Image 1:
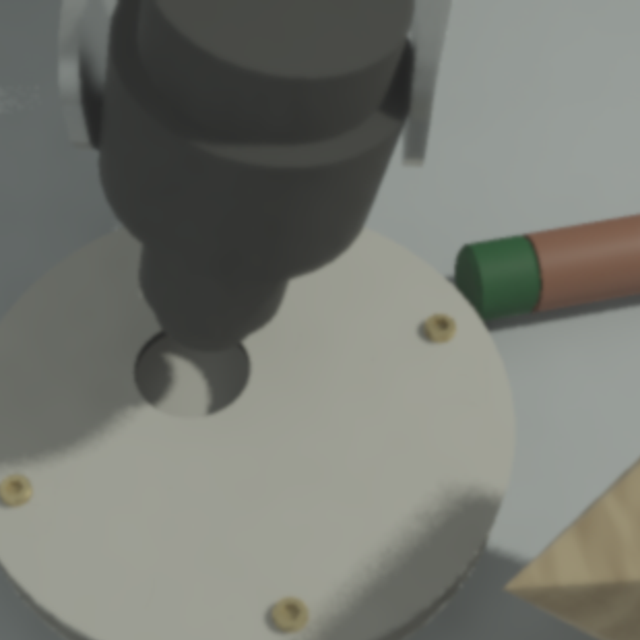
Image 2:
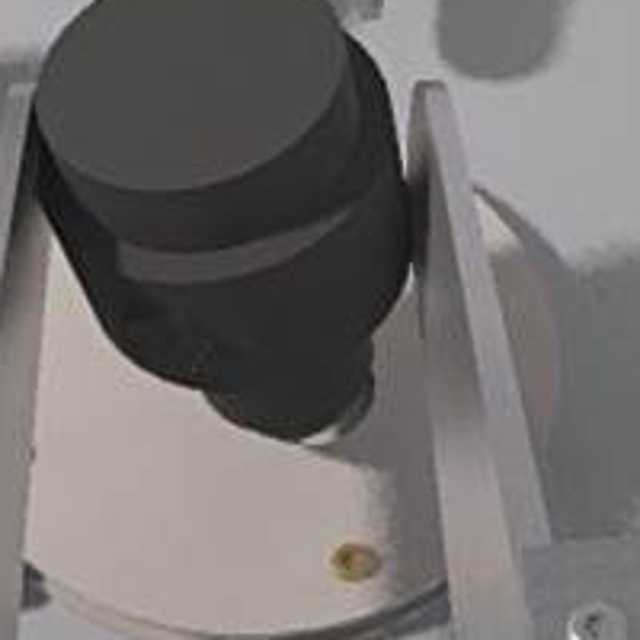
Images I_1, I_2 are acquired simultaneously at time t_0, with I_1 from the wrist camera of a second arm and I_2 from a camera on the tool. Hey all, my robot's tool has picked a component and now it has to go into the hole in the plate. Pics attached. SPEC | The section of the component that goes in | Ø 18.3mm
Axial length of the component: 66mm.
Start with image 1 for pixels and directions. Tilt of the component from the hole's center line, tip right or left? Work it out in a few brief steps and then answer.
Tip at [204, 310]
50 mm back along its center line: [257, 83]
If it were straight, that would be at [184, 74]
The difference has a component of 71.7 px right
At about 7.48 px/mm, that's 71.7 / 7.48 = 9.6 mm
Its back end leans asin(9.6 / 50) = 11° that way, so its tip points left
=> left
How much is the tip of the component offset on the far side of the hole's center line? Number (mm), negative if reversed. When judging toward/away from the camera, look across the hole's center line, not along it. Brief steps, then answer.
Image 1: tip at [204, 310], hole at [192, 368]
Image 2: tip at [294, 386], hole at [304, 384]
Let g be the gap along the axis, d the offset away from image 1's camera, and s the offset to the right in image 1
s ≈ 3.2 mm
In image 1 it looks 9.7 mm out along the axis: 0.59 g + 0.81 d - 0.01 s = 9.7
In image 2 it looks -0.4 mm out along the axis: 0.52 g - 0.81 d - 0.26 s = -0.4
Solving: g = 9.2 mm, d = 5.3 mm
=> 5.3
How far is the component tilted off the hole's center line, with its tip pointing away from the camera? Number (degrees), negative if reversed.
2
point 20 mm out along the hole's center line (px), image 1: [184, 296]
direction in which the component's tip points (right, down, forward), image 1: [-0.13, 0.46, 0.88]
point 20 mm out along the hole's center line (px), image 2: [309, 309]
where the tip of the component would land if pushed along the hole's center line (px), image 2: [292, 418]
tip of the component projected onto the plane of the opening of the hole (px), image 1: [207, 342]
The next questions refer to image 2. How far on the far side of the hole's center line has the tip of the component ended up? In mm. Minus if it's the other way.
-6.0
